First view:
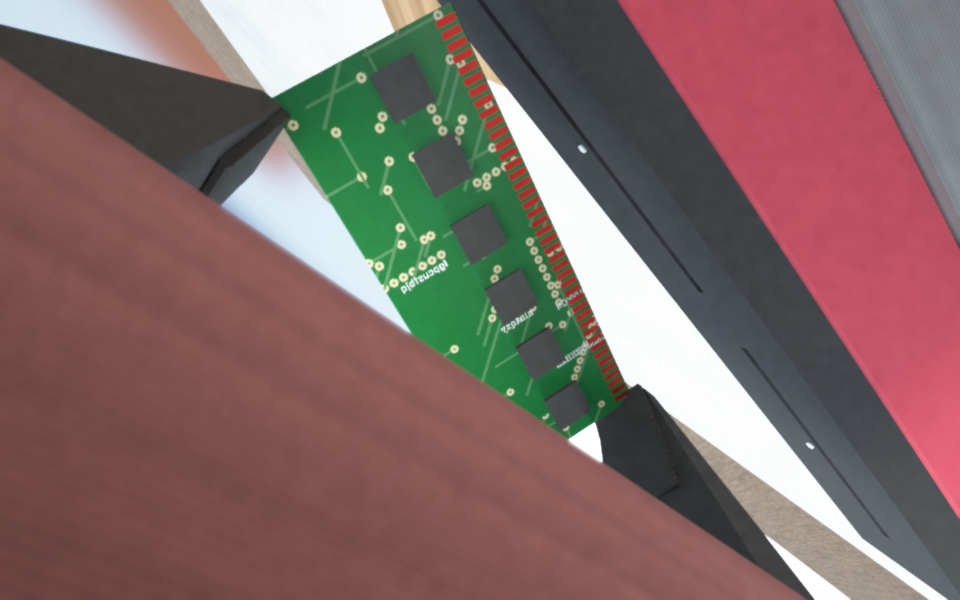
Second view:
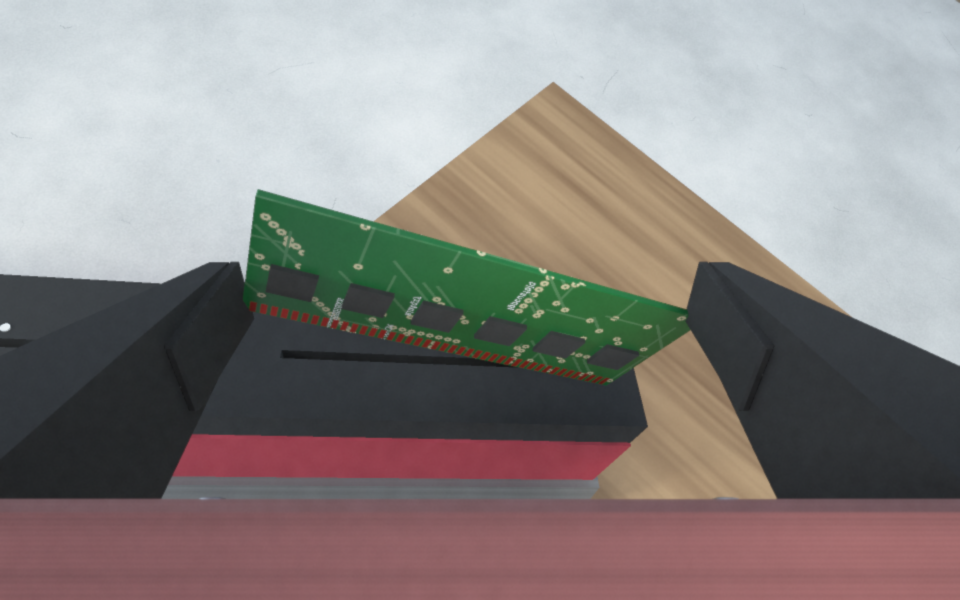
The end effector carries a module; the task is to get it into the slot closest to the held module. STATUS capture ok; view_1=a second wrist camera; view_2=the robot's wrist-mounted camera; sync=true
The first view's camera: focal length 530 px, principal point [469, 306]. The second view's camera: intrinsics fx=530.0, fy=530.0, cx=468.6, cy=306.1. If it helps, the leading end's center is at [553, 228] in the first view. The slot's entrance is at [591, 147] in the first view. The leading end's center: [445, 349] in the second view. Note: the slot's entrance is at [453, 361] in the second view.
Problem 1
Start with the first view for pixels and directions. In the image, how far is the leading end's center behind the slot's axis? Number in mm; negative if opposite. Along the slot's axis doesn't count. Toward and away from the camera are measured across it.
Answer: -5

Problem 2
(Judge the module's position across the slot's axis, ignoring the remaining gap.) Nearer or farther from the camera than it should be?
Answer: nearer

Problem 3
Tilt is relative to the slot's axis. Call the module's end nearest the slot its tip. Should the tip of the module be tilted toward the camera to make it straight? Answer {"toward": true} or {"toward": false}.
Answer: {"toward": true}

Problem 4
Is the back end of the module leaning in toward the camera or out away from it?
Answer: toward

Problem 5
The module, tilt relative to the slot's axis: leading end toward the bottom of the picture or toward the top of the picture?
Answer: Down

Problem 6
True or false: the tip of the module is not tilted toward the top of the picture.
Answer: True

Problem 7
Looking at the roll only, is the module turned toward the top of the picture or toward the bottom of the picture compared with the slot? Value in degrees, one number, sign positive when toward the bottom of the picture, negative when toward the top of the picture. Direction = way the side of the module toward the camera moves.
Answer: 2

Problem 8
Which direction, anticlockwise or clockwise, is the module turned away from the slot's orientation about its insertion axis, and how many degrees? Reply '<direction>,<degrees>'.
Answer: clockwise,2

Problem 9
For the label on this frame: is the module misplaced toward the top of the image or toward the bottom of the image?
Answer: Bottom

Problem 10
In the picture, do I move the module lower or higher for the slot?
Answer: Move it higher in the picture.
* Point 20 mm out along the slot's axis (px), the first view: [520, 215]
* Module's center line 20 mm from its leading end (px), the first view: [466, 281]
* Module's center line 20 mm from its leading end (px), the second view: [481, 304]
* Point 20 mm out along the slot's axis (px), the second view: [464, 319]
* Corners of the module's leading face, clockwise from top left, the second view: [254, 305], [598, 378], [598, 384], [252, 312]
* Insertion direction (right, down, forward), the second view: [-0.15, 0.57, 0.81]
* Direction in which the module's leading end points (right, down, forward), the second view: [-0.39, 0.50, 0.77]
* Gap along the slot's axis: 18 mm
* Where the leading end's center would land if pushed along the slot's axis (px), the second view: [436, 385]
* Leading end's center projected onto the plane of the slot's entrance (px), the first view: [620, 163]

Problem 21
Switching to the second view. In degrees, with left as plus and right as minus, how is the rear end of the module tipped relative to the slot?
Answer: -14°

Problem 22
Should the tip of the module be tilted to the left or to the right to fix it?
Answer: The tip should be tilted to the right.
